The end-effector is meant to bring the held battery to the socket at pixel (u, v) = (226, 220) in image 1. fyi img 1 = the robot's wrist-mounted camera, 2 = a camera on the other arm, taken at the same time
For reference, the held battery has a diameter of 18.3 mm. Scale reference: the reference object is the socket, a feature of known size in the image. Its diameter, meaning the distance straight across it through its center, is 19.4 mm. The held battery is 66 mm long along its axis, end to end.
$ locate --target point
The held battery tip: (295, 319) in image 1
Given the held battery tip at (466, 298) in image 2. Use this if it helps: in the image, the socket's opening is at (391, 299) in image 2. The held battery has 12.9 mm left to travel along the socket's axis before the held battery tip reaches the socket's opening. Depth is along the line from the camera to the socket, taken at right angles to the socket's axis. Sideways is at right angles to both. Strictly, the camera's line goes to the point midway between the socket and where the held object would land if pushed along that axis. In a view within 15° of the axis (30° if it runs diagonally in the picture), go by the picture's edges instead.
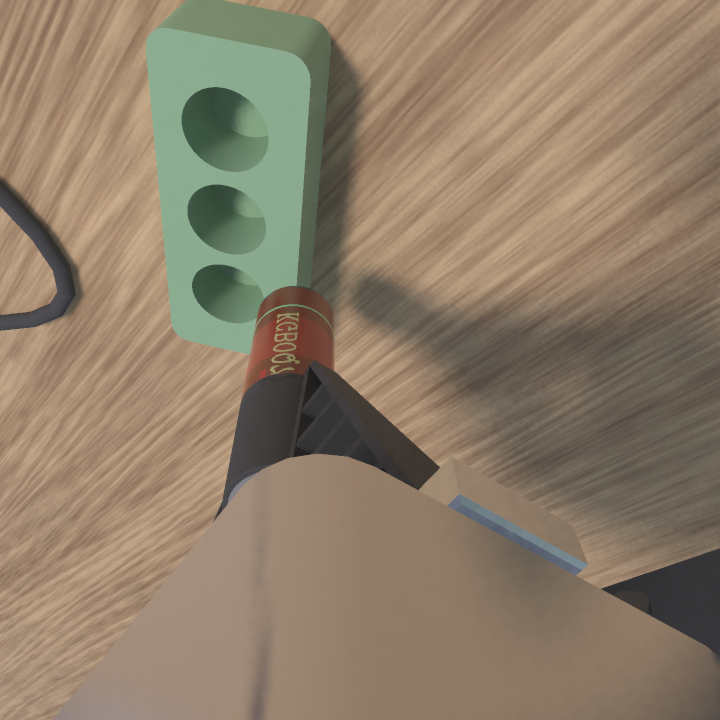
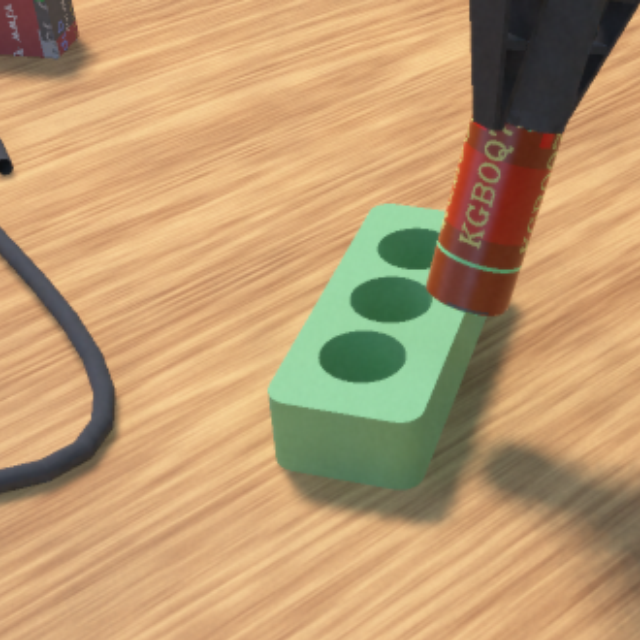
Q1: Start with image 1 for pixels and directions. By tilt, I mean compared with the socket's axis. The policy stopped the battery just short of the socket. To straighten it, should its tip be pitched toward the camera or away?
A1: Its tip should be pitched toward the camera.

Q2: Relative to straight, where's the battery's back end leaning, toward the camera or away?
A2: It's leaning toward the camera.

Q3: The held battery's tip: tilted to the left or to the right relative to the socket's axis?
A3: left

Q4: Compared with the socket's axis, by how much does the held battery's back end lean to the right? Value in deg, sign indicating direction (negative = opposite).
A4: 6

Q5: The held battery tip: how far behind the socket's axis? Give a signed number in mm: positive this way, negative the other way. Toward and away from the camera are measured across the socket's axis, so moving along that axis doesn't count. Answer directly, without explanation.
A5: 7

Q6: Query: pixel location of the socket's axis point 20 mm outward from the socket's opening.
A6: (197, 271)

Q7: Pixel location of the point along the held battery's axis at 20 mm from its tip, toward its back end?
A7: (291, 364)

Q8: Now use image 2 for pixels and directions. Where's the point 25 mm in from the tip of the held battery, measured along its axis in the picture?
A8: (500, 182)

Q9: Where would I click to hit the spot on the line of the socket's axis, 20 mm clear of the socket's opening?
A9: (389, 220)

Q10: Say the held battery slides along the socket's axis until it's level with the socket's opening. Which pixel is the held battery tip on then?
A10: (464, 348)

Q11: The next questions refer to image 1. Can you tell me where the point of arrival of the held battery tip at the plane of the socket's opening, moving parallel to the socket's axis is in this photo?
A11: (309, 286)
